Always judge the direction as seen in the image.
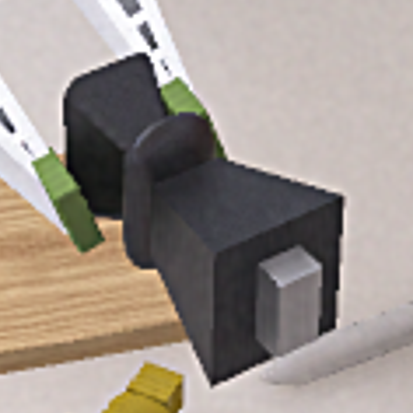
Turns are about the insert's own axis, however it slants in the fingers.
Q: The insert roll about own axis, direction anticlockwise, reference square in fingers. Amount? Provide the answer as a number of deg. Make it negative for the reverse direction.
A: -20

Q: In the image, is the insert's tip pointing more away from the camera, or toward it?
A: toward

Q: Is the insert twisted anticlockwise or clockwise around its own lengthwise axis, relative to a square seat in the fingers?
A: clockwise
